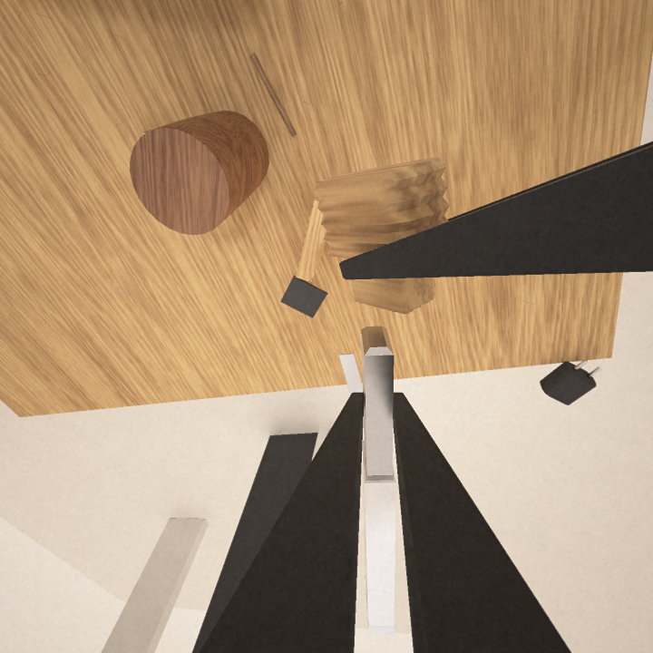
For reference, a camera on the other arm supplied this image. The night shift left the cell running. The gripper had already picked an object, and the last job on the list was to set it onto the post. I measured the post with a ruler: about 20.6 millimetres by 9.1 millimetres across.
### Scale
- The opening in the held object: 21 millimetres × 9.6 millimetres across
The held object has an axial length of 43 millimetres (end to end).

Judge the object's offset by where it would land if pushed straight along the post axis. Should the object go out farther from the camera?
No

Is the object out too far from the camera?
Yes
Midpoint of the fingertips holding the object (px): [366, 259]
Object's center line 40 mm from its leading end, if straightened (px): [393, 178]
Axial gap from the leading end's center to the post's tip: 8.4 mm
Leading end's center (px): [392, 300]
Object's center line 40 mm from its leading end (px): [374, 181]

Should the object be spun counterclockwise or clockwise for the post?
Clockwise

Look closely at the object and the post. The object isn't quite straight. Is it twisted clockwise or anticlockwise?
anticlockwise
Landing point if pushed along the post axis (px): [392, 322]

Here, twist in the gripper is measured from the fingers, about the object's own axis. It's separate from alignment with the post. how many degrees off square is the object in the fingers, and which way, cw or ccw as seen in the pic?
18° cw

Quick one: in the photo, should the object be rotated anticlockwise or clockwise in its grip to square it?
It should be rotated anticlockwise in its grip.
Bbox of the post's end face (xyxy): [366, 325, 386, 347]

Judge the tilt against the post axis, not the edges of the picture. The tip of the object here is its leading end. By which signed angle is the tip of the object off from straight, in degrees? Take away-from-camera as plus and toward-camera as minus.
+2°

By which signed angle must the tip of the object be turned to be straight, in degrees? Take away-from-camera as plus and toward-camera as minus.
-2°
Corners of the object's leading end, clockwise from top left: [353, 302], [381, 288], [435, 298], [406, 315]
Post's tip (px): [376, 336]

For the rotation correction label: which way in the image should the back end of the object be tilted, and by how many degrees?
Right, 9°

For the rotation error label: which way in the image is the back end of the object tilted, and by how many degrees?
Left, 9°
